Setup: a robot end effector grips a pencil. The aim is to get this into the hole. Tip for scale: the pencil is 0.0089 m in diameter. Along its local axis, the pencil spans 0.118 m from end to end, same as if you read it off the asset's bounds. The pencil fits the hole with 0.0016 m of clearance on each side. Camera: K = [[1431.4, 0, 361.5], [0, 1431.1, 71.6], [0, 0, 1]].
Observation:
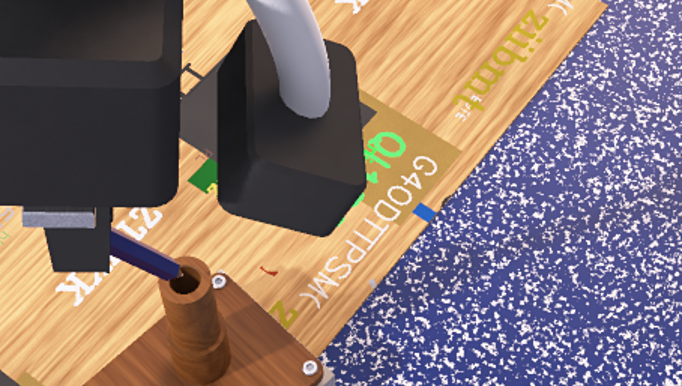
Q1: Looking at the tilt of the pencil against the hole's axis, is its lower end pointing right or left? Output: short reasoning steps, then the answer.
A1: Lower end at [181, 275]
50 mm back along its center line: [132, 251]
If it were straight, that would be at [166, 208]
The difference has a component of 42.1 px left
At about 2.89 px/mm, that's 42.1 / 2.89 = 14.6 mm
Its tail end leans asin(14.6 / 50) = 17° that way, so its lower end points right
Answer: Right
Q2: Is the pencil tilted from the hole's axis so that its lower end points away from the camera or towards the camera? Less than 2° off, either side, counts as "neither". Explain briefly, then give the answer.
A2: Lower end at [181, 275]
50 mm back along its center line: [132, 251]
If it were straight, that would be at [166, 208]
The difference has a component of 28.8 px towards the camera
At about 2.46 px/mm, that's 28.8 / 2.46 = 11.7 mm
Its tail end leans asin(11.7 / 50) = 14° that way, so its lower end points away from the camera
Answer: Away
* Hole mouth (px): [184, 279]
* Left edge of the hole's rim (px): [169, 283]
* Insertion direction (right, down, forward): [0.00, 0.59, 0.81]
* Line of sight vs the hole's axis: 28°
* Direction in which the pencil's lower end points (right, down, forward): [0.22, 0.30, 0.93]
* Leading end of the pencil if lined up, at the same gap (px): [182, 270]
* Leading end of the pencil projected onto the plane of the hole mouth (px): [183, 284]
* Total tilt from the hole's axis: 22°
